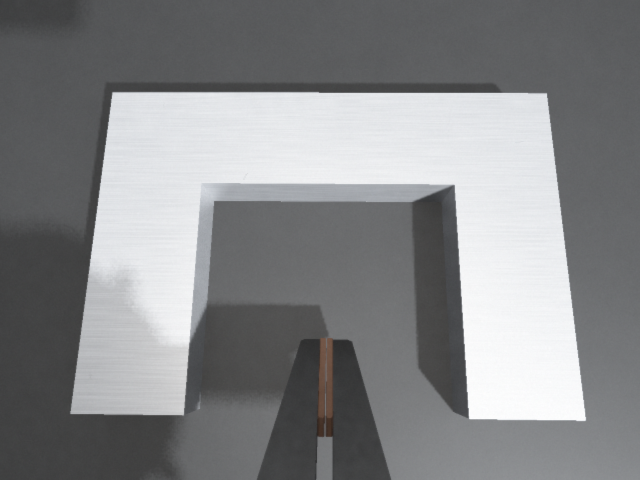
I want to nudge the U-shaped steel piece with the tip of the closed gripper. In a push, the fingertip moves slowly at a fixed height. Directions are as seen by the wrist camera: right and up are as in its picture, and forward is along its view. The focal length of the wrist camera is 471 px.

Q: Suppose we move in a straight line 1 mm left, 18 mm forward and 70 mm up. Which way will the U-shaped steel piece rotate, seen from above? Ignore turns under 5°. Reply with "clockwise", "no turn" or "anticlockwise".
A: no turn

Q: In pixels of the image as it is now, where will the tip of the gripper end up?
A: [322, 103]

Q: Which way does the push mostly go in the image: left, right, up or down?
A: up

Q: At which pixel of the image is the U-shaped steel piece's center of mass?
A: [327, 218]

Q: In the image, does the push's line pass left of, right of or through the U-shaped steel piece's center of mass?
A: Through it

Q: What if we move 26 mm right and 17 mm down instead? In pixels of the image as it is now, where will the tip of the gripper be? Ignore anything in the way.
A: [423, 410]
